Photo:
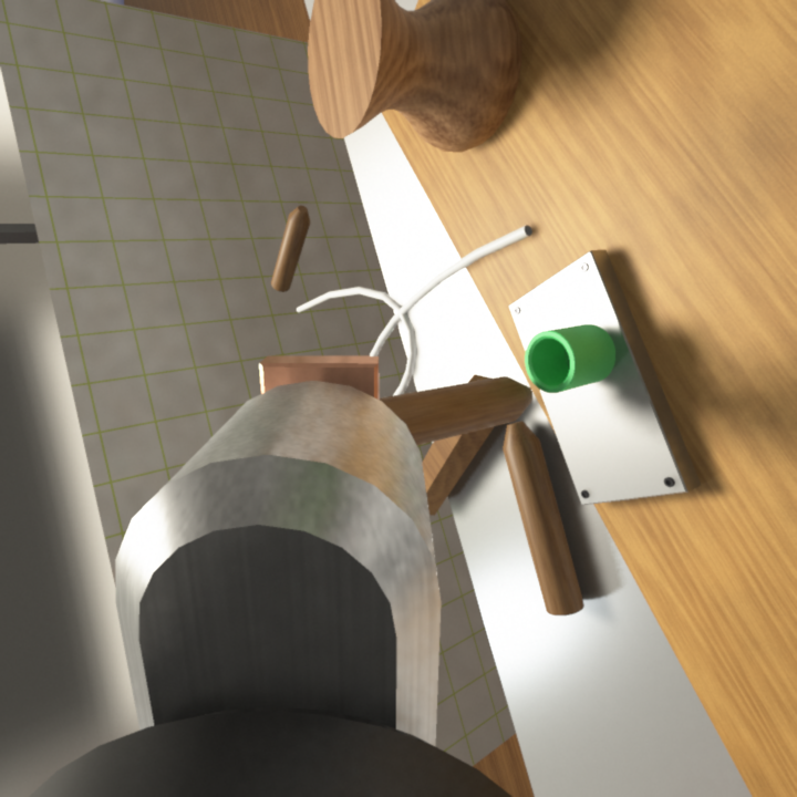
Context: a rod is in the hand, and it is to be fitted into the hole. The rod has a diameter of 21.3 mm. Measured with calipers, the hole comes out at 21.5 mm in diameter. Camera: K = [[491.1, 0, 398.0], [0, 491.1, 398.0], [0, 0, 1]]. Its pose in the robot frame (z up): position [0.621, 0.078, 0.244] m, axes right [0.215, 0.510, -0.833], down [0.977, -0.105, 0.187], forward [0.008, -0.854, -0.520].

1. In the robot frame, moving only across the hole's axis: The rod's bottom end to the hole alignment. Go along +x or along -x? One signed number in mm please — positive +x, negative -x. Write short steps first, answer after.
Move down in the image ≈ -11.9 mm, along [1.00, 0.04, 0.00]
Move farther from the camera ≈ -16.4 mm, along [0.04, -1.00, 0.00]
x: -11.9 × 1.0 + -16.4 × 0.04 = -12.6 mm
Answer: -12.6
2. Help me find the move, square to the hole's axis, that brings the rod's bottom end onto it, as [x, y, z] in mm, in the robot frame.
[-12.6, 15.9, 0.0]
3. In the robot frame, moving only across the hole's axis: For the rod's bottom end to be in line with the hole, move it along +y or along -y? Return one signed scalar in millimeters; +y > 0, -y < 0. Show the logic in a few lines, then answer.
Move down in the image ≈ -11.9 mm, along [1.00, 0.04, 0.00]
Move farther from the camera ≈ -16.4 mm, along [0.04, -1.00, 0.00]
y: -11.9 × 0.04 + -16.4 × -1.0 = 15.9 mm
Answer: 15.9
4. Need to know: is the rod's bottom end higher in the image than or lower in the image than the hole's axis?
lower
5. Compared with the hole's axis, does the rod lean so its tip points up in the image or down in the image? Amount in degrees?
down, 2 deg
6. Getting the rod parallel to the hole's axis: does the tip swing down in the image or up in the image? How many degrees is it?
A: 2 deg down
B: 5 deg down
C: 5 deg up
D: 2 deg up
D
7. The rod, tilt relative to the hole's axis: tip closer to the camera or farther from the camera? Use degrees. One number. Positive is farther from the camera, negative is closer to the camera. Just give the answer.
1
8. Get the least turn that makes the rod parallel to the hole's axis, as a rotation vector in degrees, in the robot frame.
[1, 2, 0]
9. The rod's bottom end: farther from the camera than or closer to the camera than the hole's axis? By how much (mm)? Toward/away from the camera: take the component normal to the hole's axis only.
farther, 16.4 mm
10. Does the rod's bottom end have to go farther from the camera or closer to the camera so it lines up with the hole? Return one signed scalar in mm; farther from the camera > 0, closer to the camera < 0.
-16.4
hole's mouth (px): (548, 362)
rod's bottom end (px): (525, 395)
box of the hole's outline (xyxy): [529, 338, 568, 386]
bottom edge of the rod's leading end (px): (527, 404)
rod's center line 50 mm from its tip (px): (441, 413)
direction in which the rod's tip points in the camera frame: [0.83, -0.15, 0.53]
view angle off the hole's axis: 41 deg
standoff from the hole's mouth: 1.7 mm
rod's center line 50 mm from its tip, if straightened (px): (441, 417)
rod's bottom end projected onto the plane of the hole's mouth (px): (527, 394)
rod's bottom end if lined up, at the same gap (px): (545, 363)
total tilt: 2 deg
